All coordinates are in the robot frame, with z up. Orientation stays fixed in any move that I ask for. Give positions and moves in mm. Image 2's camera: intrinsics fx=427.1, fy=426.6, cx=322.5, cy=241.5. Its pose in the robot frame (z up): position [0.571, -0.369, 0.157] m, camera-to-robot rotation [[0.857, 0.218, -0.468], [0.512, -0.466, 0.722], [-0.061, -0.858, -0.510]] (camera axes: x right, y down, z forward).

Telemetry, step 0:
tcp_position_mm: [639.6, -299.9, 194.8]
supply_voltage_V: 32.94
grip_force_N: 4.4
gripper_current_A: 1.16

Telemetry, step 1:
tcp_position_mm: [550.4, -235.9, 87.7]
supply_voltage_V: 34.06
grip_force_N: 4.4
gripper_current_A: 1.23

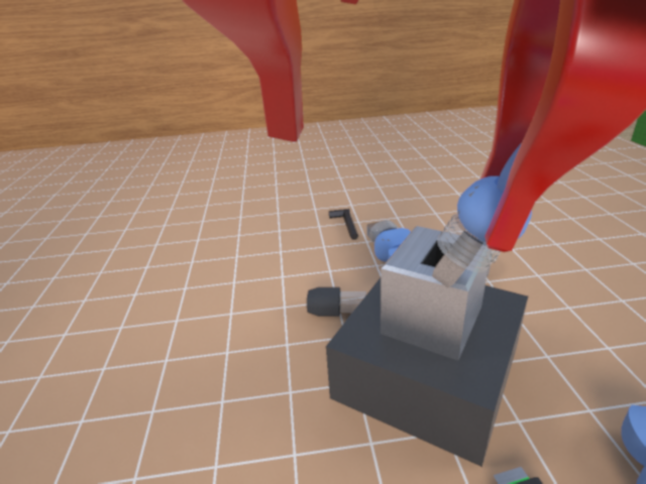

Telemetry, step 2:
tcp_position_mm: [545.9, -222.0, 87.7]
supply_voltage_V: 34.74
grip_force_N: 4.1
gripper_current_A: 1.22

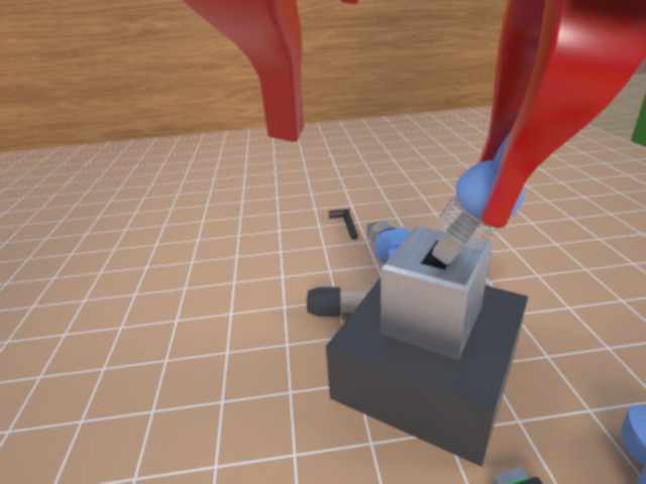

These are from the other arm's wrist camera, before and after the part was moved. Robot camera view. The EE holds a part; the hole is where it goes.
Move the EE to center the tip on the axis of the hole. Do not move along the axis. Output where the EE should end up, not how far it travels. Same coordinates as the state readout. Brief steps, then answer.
Now at [545.9, -222.0, 87.7]
Move by [-2.6, 3.0, 0.0]
x: 545.9 - 2.6 = 543.3
y: -222.0 + 3.0 = -219.0
z: 87.7 + 0.0 = 87.7
=> [543.3, -219.0, 87.7]
